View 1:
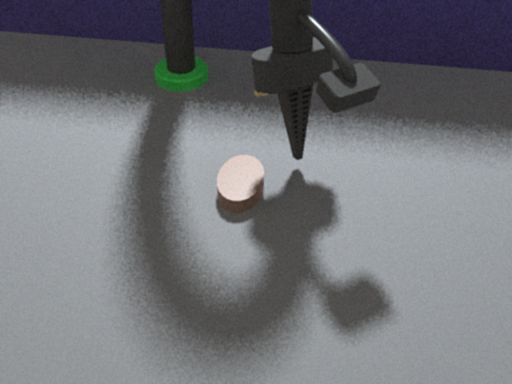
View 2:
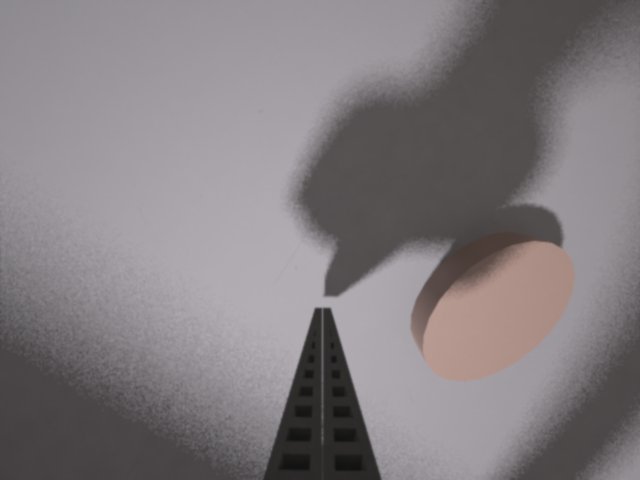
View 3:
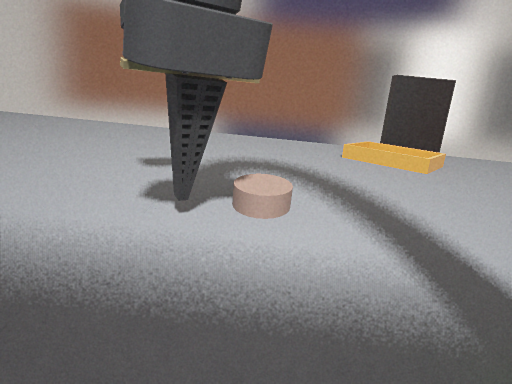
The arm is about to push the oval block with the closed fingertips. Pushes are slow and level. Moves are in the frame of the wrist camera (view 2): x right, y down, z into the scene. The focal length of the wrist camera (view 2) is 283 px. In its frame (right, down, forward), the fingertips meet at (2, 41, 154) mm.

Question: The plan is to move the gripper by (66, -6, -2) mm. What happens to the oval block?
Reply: It slides along with almost no turn.

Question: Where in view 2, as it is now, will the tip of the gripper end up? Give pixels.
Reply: (446, 305)

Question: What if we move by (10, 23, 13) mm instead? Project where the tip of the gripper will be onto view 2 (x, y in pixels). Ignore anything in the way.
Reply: (338, 349)

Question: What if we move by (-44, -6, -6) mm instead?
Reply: (239, 308)

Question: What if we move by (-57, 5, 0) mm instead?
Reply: (218, 326)

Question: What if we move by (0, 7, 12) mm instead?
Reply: (322, 322)
